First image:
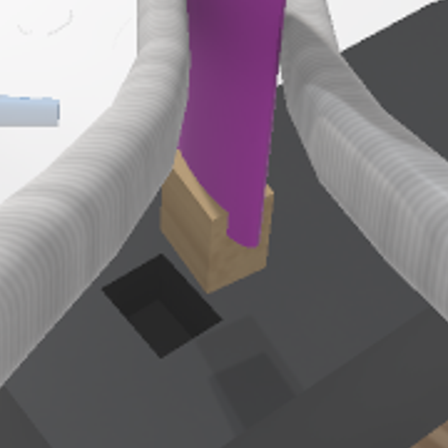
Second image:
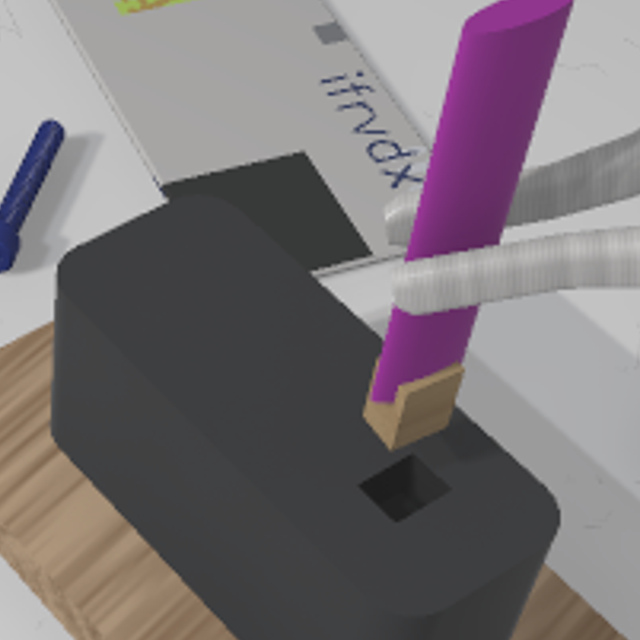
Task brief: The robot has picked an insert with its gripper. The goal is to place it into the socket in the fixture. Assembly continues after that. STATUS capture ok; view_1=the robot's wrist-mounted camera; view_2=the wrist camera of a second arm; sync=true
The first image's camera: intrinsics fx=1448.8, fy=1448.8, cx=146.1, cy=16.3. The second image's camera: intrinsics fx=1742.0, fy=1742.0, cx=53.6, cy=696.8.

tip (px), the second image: (404, 423)
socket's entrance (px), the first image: (161, 304)

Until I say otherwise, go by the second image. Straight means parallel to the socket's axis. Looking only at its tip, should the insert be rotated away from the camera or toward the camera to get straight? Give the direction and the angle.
Toward the camera, 2°

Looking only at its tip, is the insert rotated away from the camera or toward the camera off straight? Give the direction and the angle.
Away from the camera, 2°
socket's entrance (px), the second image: (404, 487)
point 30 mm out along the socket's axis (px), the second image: (457, 315)
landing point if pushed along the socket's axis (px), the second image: (393, 461)
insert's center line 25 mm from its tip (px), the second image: (445, 277)
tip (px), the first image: (212, 250)
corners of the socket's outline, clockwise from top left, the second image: (356, 485), (412, 452), (452, 489), (396, 523)
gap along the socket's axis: 7.2 mm

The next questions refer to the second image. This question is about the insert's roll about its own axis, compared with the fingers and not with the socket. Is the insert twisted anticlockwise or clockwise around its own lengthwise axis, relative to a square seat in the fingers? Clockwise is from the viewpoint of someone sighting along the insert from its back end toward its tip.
anticlockwise

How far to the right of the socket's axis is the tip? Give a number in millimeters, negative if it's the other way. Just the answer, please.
-2.3

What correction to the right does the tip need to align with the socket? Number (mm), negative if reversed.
2.3
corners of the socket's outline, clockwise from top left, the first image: (100, 288), (161, 252), (223, 319), (160, 359)
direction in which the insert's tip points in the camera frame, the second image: [-0.01, 0.52, 0.85]

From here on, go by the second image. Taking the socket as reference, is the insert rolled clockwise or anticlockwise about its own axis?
clockwise

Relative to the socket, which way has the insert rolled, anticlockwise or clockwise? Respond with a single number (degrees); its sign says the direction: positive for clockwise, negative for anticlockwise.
8
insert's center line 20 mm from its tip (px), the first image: (223, 100)
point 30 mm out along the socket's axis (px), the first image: (179, 87)

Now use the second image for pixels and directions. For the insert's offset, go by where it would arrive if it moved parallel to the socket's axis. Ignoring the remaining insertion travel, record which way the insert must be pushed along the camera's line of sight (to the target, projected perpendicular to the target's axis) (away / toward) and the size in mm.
Toward, 3.8 mm

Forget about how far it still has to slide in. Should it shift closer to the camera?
Yes
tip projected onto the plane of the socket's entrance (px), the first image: (206, 296)
